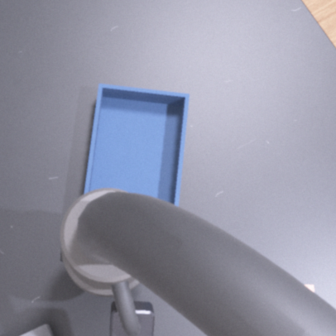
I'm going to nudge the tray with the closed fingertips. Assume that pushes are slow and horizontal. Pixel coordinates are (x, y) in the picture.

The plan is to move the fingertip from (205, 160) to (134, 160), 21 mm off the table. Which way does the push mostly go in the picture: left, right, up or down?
left

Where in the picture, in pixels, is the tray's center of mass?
(135, 161)

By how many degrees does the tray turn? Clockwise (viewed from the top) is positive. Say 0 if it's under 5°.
0
